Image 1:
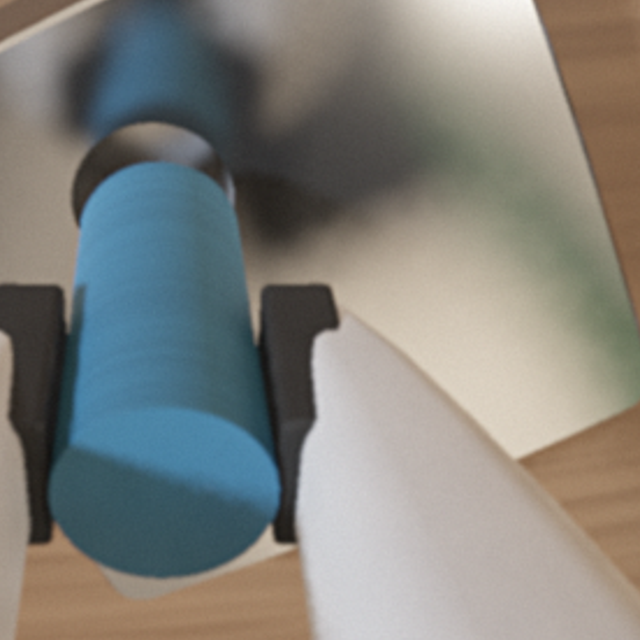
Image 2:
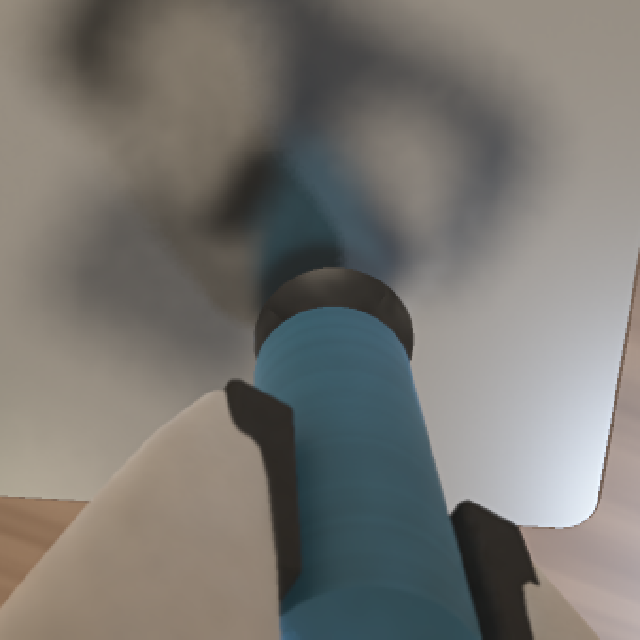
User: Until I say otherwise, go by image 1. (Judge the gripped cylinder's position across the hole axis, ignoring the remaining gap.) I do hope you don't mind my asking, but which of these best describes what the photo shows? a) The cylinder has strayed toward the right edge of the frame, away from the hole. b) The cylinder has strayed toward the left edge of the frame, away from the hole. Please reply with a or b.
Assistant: a

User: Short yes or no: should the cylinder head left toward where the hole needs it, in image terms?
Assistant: Yes

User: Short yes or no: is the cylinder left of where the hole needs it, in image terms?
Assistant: No
